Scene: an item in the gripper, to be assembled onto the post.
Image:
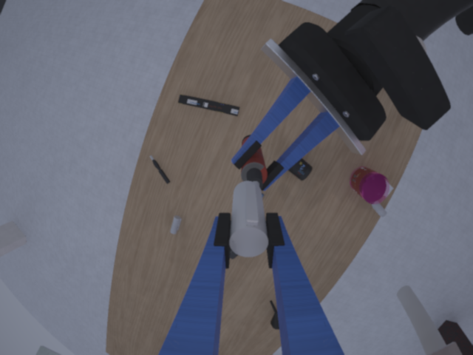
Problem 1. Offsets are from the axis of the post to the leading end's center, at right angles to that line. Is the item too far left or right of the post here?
left
